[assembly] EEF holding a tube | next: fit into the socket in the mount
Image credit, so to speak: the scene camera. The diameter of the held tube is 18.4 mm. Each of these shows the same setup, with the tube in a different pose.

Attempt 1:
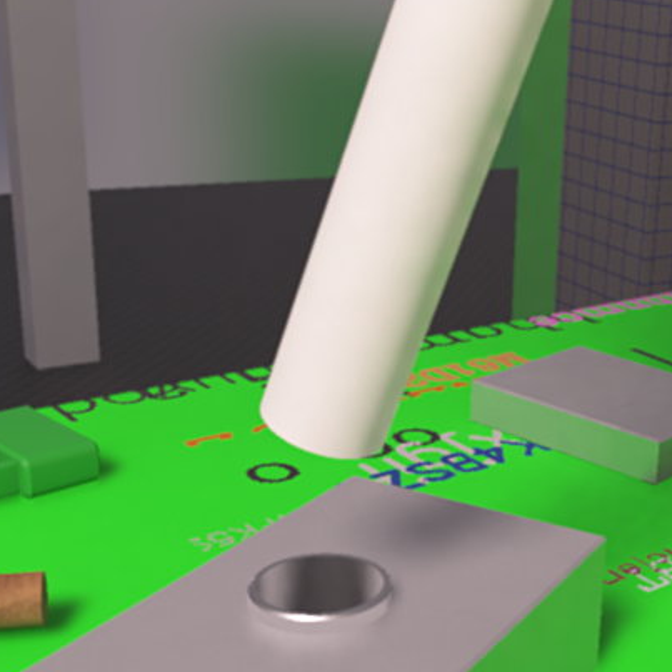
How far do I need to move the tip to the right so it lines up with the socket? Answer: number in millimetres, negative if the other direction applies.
-0.5
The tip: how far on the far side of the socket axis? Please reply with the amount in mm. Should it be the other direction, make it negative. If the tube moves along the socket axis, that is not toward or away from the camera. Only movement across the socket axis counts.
-4.8
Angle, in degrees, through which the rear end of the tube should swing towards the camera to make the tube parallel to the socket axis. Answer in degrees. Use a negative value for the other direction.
-8.8

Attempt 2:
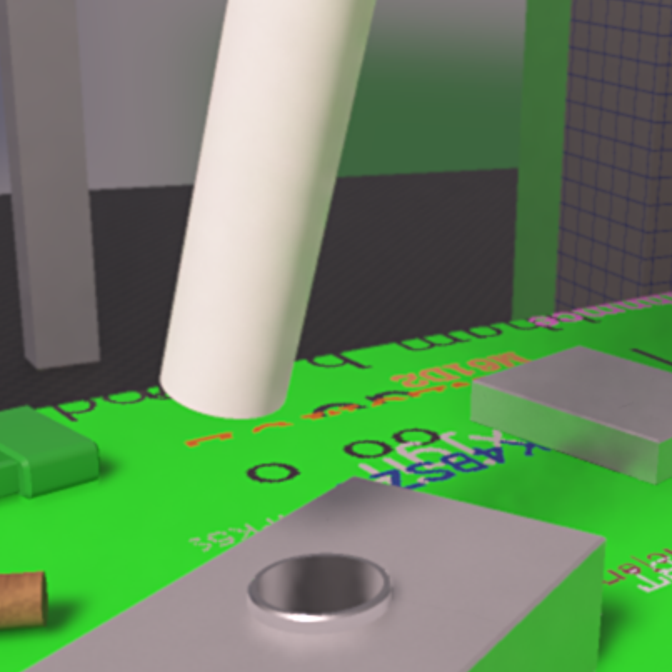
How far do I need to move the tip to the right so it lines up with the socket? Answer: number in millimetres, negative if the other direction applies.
13.8
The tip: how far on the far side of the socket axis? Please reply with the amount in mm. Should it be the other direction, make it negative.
10.0
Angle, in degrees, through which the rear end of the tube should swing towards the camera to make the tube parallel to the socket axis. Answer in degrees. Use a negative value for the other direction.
-9.7
